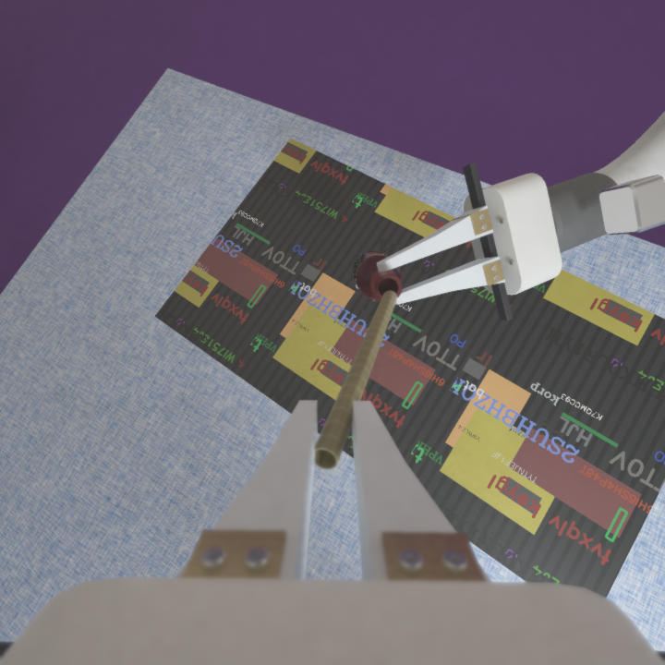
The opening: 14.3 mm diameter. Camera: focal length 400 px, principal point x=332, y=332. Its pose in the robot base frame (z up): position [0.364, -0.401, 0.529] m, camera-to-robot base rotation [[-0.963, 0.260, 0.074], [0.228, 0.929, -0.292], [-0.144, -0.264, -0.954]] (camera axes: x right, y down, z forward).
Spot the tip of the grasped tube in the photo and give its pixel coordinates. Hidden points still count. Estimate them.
x=390, y=297
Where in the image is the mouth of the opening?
x=388, y=288
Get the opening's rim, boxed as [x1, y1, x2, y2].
[378, 278, 398, 297]
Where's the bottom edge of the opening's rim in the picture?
x=388, y=297
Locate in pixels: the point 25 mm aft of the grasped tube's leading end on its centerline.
x=384, y=311
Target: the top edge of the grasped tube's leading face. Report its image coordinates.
x=390, y=290
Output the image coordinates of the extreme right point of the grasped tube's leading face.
x=397, y=298
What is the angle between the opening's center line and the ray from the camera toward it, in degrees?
11
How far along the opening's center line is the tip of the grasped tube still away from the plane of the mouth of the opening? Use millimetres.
Hard to tell when looking along the axis: about 0 to 16 mm. A side view would help.
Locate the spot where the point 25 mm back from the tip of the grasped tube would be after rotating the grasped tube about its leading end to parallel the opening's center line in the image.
x=395, y=303
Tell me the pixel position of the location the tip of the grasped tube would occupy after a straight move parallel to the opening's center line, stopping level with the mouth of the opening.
x=387, y=294
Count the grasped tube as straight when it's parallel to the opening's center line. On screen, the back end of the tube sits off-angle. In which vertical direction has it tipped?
Down
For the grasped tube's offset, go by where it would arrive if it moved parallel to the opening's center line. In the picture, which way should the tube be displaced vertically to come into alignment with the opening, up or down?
Up
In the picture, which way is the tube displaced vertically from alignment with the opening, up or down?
Down
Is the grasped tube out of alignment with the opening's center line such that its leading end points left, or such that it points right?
right
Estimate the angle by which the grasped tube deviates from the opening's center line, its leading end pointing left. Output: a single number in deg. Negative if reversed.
-15
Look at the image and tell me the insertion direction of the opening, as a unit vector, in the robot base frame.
[0.00, -0.50, -0.86]
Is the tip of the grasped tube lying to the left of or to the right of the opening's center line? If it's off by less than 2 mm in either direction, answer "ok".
ok
